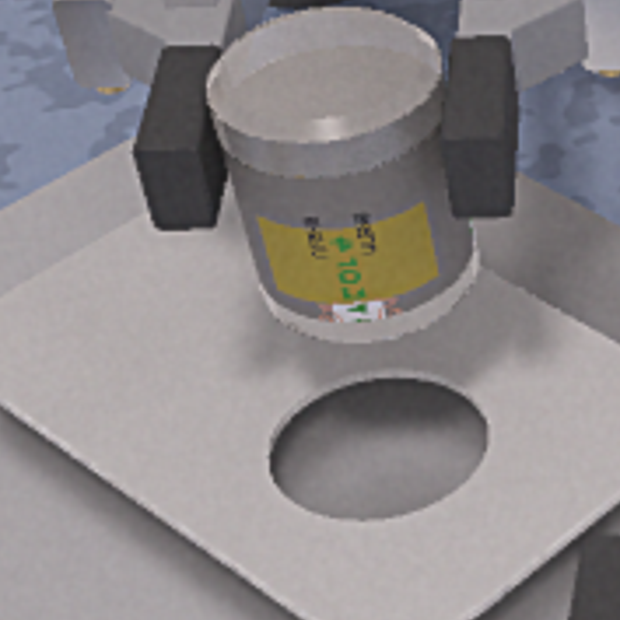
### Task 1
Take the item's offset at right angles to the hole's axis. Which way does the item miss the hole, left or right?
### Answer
right
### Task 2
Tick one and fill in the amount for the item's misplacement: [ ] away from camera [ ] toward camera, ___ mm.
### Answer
Away from camera, 12.1 mm
